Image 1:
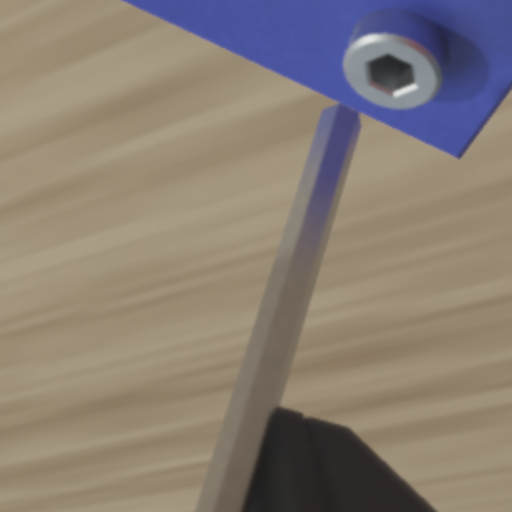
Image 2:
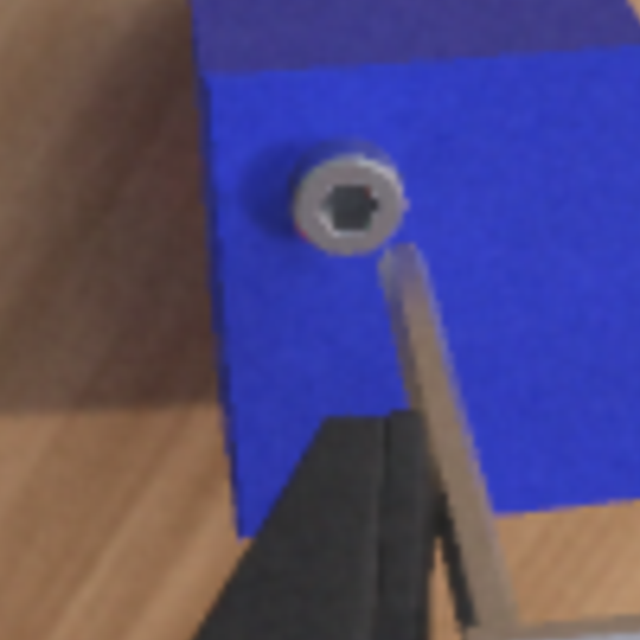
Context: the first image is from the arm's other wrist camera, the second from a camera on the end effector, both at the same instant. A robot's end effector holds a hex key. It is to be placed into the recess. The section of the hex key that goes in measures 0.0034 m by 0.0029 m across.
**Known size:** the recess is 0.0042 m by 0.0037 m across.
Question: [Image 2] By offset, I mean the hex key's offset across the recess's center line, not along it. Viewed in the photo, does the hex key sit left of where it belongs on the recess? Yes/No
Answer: No
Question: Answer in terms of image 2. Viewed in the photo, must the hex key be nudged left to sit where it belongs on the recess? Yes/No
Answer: Yes
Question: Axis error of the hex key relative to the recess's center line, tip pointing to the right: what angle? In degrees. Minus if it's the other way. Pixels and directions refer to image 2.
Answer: 1.5
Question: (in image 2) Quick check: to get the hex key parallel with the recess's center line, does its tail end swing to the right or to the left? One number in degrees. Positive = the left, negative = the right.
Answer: -1.5
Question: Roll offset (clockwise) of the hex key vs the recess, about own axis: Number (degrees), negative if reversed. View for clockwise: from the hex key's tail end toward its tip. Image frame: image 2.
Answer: 0.9
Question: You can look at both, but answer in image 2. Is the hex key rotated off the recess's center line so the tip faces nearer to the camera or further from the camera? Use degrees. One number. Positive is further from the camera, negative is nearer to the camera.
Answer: 2.0
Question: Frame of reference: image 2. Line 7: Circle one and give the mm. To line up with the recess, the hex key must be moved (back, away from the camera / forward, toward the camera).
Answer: Forward, toward the camera, 1 mm
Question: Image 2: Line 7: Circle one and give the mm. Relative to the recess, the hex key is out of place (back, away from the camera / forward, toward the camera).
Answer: Back, away from the camera, 1 mm
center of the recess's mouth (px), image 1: [390, 75]
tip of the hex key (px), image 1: [342, 116]
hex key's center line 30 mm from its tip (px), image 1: [246, 429]
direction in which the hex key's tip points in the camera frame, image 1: [0.31, -0.69, 0.65]
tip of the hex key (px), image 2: [401, 262]
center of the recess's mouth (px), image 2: [349, 209]
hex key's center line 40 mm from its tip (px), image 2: [480, 584]
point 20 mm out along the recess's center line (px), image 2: [384, 347]
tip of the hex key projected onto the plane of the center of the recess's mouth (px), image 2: [388, 214]
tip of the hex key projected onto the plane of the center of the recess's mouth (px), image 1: [363, 56]
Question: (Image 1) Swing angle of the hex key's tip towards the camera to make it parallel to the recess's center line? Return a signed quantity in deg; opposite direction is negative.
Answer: -1.9
